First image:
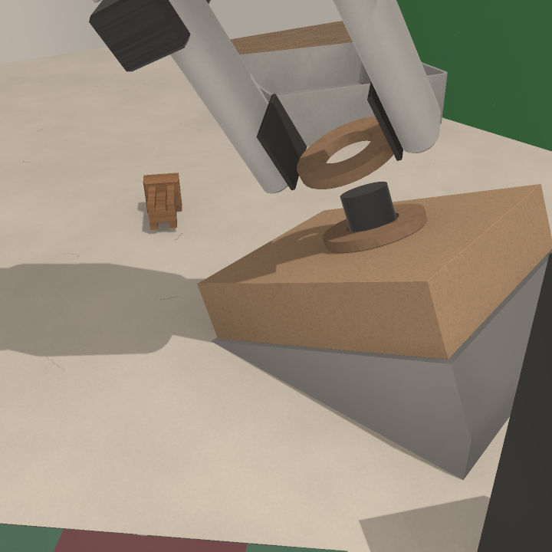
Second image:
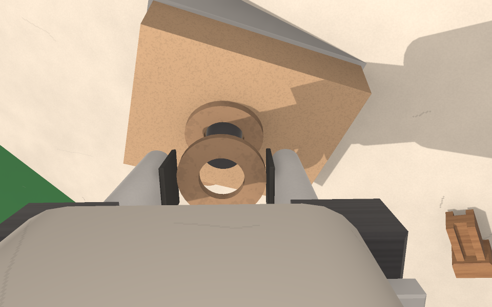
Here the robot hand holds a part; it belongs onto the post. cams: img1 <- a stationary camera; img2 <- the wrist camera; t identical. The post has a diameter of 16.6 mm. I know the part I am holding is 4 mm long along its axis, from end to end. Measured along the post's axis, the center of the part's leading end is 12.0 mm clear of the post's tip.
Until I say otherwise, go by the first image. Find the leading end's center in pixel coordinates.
(350,156)
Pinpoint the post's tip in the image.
(363,189)
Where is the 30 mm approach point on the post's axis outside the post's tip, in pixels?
(338,102)
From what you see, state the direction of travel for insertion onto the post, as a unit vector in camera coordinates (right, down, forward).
[0.31, 0.91, 0.28]
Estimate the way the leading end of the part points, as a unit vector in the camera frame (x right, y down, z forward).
[0.45, 0.73, 0.52]
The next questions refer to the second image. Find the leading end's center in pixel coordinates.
(222,174)
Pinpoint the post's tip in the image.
(222,155)
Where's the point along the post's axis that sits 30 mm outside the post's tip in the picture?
(216,210)
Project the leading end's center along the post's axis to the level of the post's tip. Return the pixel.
(224,154)
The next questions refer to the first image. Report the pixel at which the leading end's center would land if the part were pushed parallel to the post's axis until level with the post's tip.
(360,190)
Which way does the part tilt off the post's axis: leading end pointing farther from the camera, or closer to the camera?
farther
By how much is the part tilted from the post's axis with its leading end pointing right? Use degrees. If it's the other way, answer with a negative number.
8.1
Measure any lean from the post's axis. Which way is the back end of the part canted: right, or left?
It's canted left.
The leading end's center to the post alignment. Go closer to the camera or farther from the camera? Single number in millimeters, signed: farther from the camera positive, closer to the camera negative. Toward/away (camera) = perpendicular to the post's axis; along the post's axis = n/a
0
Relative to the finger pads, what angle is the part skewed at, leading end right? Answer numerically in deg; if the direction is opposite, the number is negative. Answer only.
0.0
